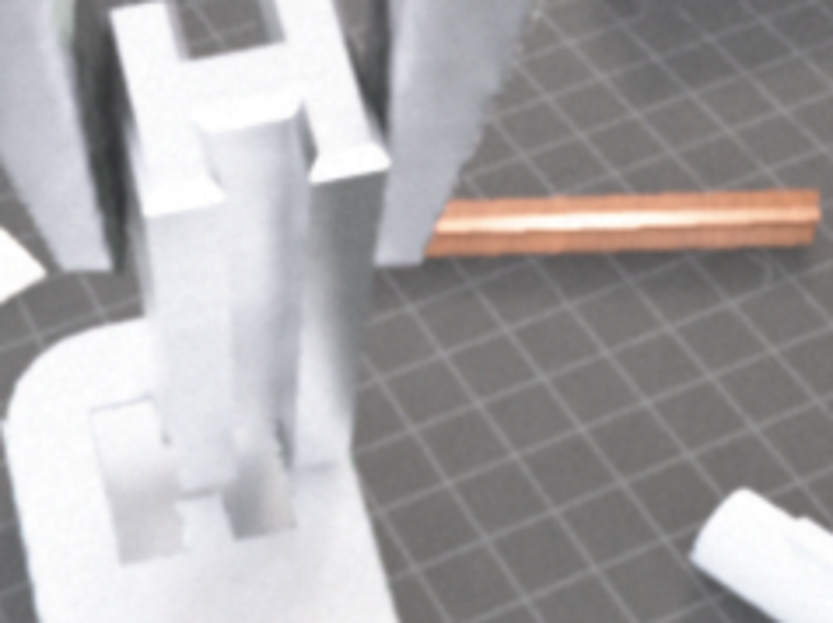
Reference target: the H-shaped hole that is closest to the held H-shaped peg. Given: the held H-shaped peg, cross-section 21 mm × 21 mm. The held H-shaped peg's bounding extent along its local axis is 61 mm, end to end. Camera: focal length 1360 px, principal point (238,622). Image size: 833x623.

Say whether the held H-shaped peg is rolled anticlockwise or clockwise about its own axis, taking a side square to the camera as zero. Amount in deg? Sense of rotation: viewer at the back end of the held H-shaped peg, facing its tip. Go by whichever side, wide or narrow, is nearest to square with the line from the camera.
Anticlockwise, 12 deg
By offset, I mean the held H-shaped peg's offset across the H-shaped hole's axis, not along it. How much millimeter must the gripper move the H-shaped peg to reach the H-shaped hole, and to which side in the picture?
7.6 mm to the left
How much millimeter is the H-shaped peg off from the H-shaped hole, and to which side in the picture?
7.6 mm to the right
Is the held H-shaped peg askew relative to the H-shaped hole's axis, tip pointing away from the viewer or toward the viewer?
Away
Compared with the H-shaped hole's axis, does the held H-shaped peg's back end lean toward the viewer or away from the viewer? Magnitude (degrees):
Toward, 2 deg
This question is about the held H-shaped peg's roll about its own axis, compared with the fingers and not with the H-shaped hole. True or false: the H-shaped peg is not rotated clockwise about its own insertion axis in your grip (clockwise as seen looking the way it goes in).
True
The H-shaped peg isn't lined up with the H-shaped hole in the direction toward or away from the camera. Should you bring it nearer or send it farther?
Nearer
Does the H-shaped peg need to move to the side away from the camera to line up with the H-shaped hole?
No
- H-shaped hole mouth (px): (192,464)
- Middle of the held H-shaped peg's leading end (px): (247,404)
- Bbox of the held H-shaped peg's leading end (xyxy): [164, 327, 331, 483]
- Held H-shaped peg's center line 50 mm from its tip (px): (241,159)
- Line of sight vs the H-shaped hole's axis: 26 deg
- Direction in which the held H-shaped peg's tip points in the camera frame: [0.02, 0.30, 0.95]
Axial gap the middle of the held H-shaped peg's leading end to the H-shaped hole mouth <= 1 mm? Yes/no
Yes
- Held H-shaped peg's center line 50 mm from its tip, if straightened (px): (238,146)
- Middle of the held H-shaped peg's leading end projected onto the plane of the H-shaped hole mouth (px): (247,405)
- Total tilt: 2 deg
